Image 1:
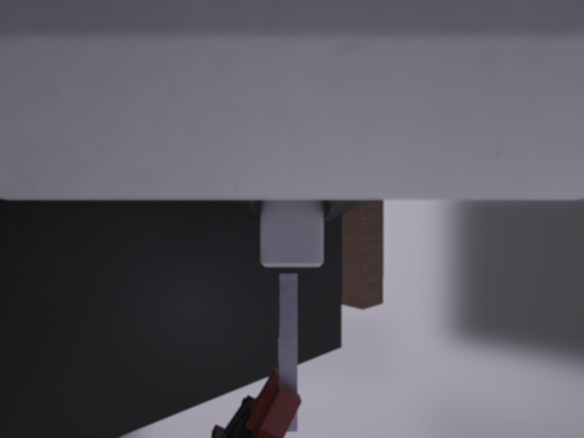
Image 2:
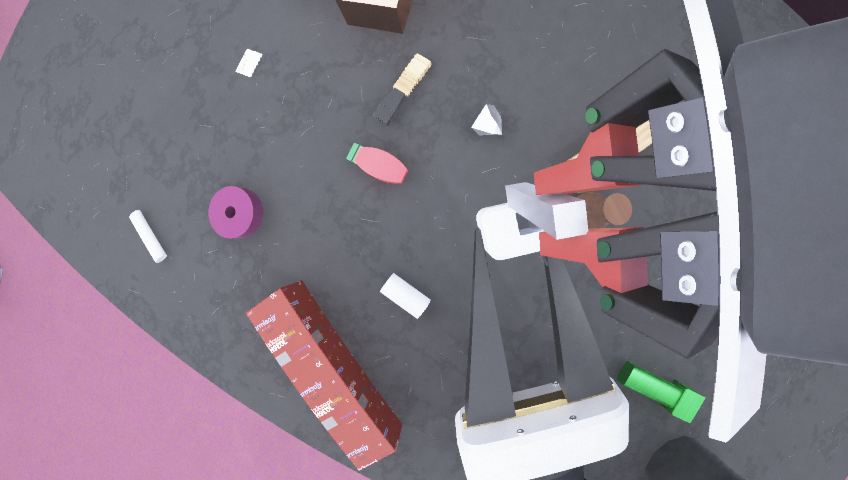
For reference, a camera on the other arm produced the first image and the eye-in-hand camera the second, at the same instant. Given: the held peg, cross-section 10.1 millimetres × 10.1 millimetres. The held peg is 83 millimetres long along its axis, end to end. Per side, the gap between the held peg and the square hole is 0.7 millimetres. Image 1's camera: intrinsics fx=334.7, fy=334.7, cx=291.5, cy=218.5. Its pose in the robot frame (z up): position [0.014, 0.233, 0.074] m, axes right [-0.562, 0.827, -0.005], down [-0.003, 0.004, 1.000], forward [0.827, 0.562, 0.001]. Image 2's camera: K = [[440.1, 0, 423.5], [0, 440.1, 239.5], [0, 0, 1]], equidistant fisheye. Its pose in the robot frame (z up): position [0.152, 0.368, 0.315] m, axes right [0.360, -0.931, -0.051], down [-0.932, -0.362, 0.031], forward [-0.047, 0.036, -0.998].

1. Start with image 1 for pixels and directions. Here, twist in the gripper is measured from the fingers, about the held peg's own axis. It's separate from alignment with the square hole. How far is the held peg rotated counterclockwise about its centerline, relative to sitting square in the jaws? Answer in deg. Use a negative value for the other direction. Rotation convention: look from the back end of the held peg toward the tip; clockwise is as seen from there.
+5.2

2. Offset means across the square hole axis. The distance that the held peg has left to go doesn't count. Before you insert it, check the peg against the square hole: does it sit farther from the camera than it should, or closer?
Farther

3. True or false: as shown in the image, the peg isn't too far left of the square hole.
True

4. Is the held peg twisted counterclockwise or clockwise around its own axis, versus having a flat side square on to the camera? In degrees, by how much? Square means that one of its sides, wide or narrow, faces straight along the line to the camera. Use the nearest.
Unclear from this view: somewhere between 7.0° clockwise and 21.0° counterclockwise. A closer look or another angle would help.

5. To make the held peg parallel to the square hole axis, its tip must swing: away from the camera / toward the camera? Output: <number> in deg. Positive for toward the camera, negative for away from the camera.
+6.9

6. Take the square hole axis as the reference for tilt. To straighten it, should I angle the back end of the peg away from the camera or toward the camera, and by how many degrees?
Away from the camera, 6.9 degrees
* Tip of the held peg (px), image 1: (288, 273)
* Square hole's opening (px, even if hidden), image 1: (280, 264)
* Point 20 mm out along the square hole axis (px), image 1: (280, 301)
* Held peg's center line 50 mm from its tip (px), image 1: (287, 363)
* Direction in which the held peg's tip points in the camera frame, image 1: [0.00, -0.99, 0.16]
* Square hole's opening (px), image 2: (528, 221)
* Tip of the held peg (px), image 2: (516, 194)
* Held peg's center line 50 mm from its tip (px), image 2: (543, 206)
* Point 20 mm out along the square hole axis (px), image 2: (537, 223)
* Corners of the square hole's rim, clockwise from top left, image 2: (515, 212), (537, 207), (542, 230), (520, 235)
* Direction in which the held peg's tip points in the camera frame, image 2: [0.02, -0.19, 0.98]
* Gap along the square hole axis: 6.9 mm
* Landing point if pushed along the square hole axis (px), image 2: (514, 194)
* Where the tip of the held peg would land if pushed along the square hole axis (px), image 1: (288, 262)
